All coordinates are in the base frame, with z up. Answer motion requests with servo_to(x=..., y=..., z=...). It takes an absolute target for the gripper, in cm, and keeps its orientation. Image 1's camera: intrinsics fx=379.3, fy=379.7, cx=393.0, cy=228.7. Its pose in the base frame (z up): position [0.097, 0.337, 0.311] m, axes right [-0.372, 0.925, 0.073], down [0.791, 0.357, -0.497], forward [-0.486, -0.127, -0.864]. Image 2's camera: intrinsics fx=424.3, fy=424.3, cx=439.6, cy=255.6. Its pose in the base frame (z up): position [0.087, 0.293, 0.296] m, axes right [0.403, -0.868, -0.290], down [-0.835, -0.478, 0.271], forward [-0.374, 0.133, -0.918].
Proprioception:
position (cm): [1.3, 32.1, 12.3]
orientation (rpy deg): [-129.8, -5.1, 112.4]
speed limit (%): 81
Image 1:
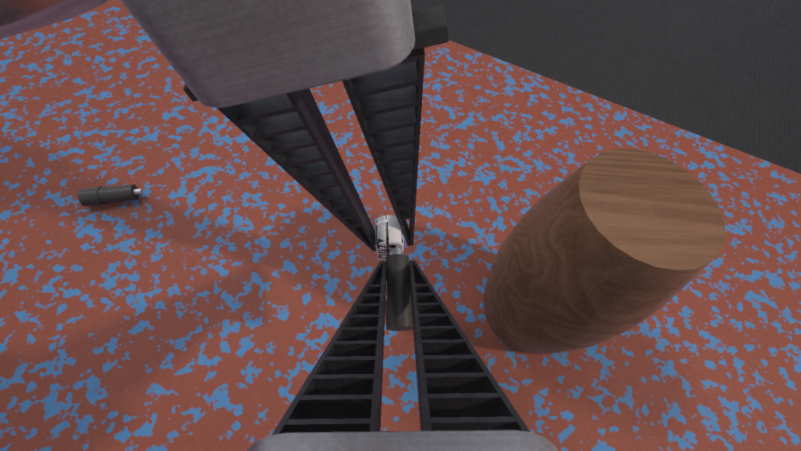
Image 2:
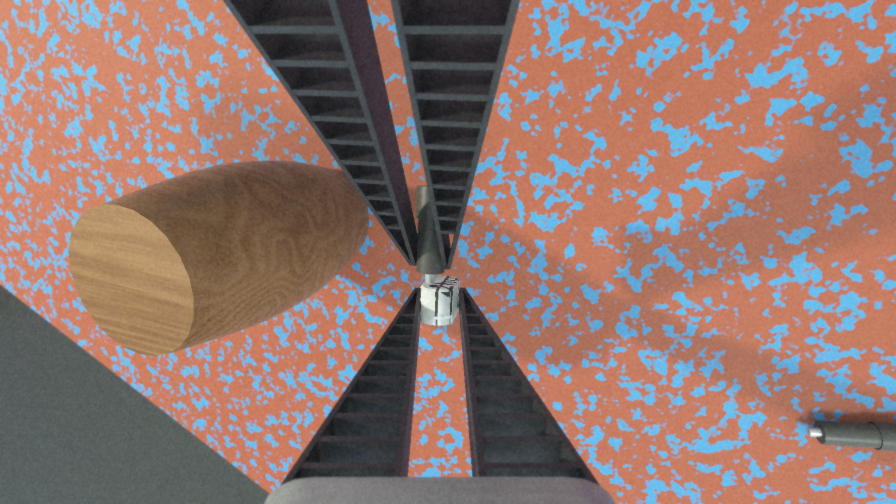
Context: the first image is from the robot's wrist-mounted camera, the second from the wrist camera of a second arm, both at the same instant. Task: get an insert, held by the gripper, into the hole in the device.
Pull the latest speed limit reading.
81%
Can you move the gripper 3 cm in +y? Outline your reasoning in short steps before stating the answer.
Now at [1.3, 32.1, 12.3]
Move by [0.0, 3.0, 0.0]
x: 1.3 + 0.0 = 1.3
y: 32.1 + 3.0 = 35.1
z: 12.3 + 0.0 = 12.3
Answer: servo_to(x=1.3, y=35.1, z=12.3)
